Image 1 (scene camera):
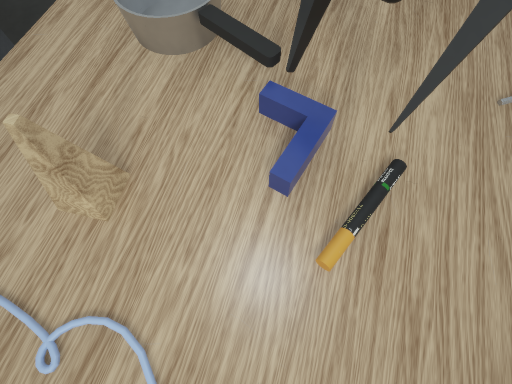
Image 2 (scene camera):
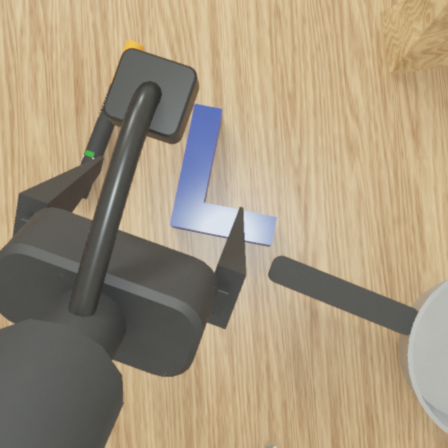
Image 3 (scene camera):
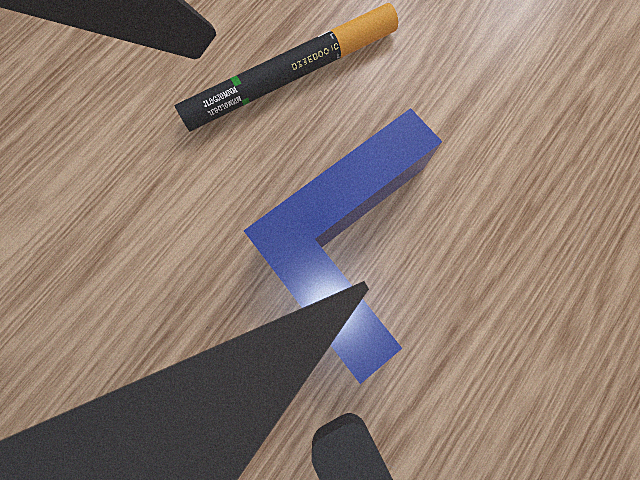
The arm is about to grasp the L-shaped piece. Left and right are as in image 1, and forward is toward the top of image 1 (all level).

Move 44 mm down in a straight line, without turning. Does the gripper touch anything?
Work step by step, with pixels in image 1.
Path of the gripper's tip: [337, 99] to [327, 129]
Height above the table: 72 mm to 28 mm
After 37 mm, a finger hits the L-shaped piece at [288, 97].
Answer: Yes.
